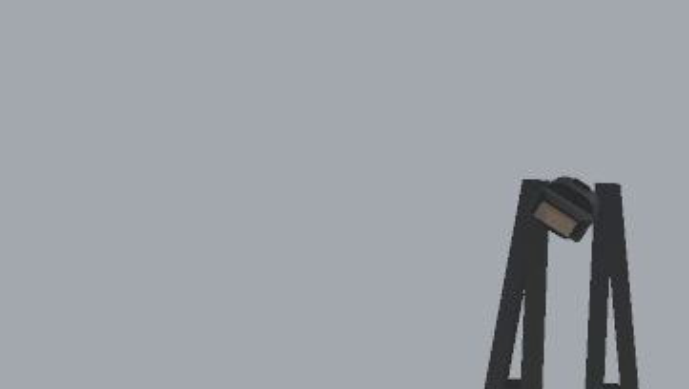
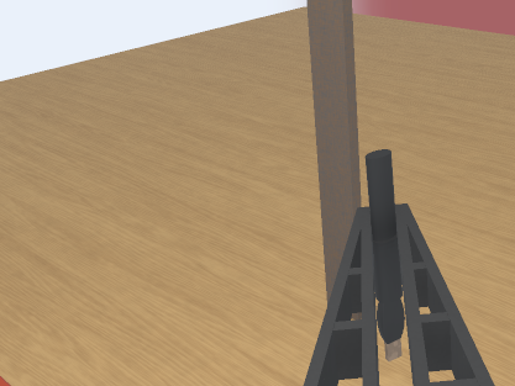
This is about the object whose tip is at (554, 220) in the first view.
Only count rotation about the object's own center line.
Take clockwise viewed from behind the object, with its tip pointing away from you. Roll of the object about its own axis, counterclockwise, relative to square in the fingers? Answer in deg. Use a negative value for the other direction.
29
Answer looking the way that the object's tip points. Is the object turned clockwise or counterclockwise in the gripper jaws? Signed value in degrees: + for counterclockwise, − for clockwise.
29
